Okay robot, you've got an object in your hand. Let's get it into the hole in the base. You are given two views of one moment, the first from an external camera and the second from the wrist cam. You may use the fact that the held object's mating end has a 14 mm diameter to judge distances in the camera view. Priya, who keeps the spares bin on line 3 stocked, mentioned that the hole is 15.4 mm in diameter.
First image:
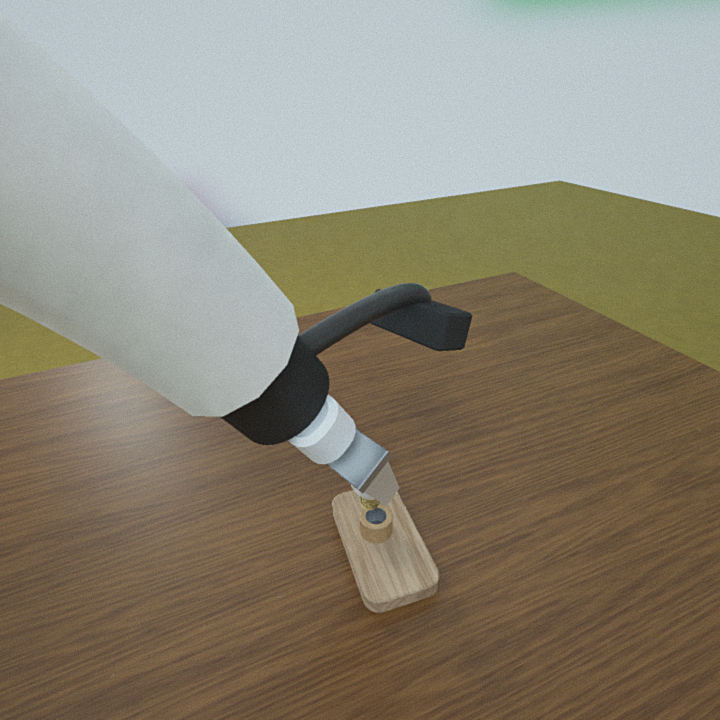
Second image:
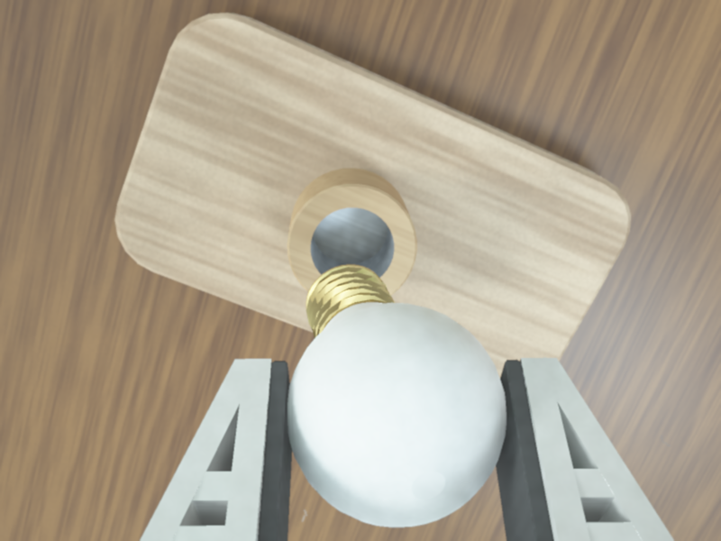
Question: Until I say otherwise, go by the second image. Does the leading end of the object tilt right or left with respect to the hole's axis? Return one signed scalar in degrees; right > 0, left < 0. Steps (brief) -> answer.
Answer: Leading end at (346, 300)
30 mm back along its center line: (394, 408)
If it were straight, that would be at (352, 388)
The difference has a component of 40.4 px right
At about 7.92 px/mm, that's 40.4 / 7.92 = 5.1 mm
Its tail end leans asin(5.1 / 30) = 10° that way, so its leading end points left
=> -10

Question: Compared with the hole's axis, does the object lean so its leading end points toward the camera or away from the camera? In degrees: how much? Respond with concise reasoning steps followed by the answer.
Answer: Leading end at (346, 300)
30 mm back along its center line: (394, 408)
If it were straight, that would be at (352, 388)
The difference has a component of 26.6 px away from the camera
At about 7.03 px/mm, that's 26.6 / 7.03 = 3.8 mm
Its tail end leans asin(3.8 / 30) = 7° that way, so its leading end points toward the camera
=> 7 degrees toward

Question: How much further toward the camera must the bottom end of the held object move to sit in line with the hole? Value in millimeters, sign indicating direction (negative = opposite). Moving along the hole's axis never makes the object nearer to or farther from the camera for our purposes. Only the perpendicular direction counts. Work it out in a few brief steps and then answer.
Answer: The second image: leading end at (346, 300), hole at (352, 248)
The first image: leading end at (369, 501), hole at (376, 515)
Let g be the gap along the axis, d the offset away from the second image's camera, and s the offset to the right in the second image
s ≈ -1.9 mm
In the second image it looks 8.4 mm out along the axis: 0.3 g + 0.95 d + 0.02 s = 8.4
In the first image it looks 9.4 mm out along the axis: 0.66 g - 0.54 d - 0.52 s = 9.4
Solving: g = 15.9 mm, d = 3.9 mm
=> 3.9

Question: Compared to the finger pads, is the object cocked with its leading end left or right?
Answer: left
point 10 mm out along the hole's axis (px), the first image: (375, 506)
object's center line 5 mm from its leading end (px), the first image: (369, 498)
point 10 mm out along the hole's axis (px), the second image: (354, 266)
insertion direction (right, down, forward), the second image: [-0.04, -0.33, 0.94]
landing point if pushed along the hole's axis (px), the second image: (343, 269)
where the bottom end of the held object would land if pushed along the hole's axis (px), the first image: (370, 517)
